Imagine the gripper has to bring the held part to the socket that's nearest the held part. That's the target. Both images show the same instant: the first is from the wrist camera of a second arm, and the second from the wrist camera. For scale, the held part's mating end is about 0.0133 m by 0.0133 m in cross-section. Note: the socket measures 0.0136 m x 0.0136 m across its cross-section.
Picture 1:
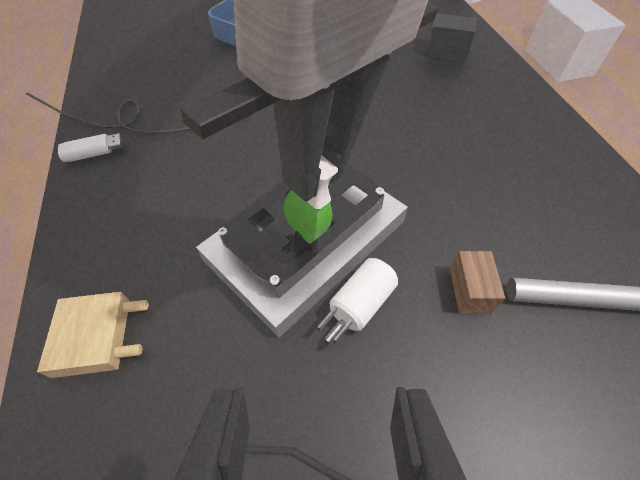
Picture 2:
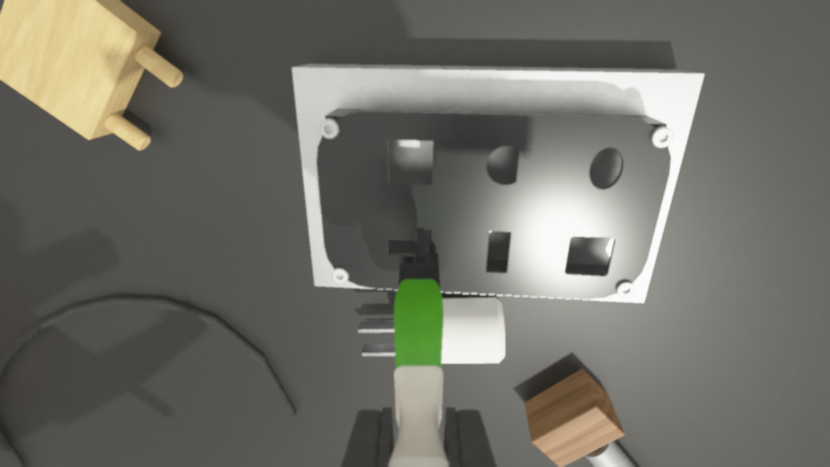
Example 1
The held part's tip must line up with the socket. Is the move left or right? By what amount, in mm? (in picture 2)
left, 4.3 mm
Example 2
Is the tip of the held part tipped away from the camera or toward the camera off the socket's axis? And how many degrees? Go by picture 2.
toward, 6 degrees
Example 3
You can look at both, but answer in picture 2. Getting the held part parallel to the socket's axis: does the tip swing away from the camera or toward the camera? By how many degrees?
away, 6 degrees
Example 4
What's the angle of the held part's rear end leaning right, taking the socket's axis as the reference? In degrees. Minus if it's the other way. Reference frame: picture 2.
6
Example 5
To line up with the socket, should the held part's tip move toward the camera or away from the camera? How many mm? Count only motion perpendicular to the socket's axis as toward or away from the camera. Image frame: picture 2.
toward, 5.8 mm
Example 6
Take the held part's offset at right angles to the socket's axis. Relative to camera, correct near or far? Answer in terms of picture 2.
Near
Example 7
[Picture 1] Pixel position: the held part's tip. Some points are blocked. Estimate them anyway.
[302, 246]
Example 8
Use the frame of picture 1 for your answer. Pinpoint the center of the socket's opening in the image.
[292, 245]
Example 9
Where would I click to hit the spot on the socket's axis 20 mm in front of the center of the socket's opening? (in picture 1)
[289, 227]
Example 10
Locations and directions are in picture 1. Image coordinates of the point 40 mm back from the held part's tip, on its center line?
[308, 209]
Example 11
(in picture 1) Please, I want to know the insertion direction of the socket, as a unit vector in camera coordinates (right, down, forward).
[0.02, 0.56, 0.83]
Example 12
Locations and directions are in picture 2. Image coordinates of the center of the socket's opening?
[409, 248]
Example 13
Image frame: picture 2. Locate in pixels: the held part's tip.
[418, 267]
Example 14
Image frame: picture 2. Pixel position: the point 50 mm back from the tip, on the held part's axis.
[418, 381]
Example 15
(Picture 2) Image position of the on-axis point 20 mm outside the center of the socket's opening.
[403, 277]
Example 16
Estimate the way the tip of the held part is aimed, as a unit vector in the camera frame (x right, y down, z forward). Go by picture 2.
[0.00, -0.53, 0.85]
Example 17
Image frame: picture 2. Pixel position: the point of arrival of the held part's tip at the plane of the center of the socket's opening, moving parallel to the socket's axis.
[419, 265]
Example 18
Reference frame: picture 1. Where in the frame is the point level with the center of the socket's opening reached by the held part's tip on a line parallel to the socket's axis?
[302, 247]
